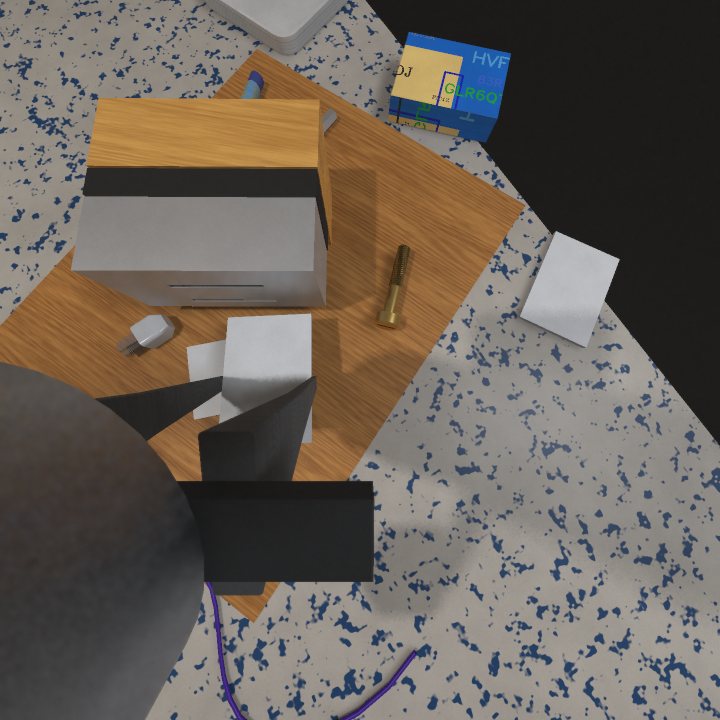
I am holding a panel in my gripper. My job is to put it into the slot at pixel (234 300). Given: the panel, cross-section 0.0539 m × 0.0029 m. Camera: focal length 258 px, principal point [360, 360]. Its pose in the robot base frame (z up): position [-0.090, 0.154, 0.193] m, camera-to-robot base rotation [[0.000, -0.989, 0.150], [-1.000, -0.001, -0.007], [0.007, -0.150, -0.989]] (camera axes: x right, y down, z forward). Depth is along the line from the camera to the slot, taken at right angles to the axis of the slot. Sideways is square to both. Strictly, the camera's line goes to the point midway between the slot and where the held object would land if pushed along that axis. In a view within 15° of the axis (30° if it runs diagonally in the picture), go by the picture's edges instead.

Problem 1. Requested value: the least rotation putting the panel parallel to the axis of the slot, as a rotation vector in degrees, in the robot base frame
[0, -6, -3]

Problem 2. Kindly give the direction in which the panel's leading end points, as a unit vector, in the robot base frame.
[0.99, 0.05, -0.10]

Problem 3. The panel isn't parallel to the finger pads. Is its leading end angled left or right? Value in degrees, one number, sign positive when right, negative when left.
-2.8

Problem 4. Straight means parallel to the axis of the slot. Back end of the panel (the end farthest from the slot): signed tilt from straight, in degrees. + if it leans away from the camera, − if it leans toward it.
-6.3°

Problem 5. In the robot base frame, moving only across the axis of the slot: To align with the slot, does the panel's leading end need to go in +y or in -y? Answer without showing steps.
+y
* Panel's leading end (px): [270, 316]
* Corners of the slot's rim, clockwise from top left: [190, 299], [274, 299], [276, 301], [193, 301]
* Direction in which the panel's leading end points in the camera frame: [-0.05, -0.97, 0.25]
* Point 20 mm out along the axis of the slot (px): [231, 330]

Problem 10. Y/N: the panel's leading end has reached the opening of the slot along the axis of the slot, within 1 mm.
No
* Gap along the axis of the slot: 10.1 mm
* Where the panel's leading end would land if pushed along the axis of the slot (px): [271, 301]
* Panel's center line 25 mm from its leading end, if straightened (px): [268, 353]
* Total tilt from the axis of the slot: 6.3°
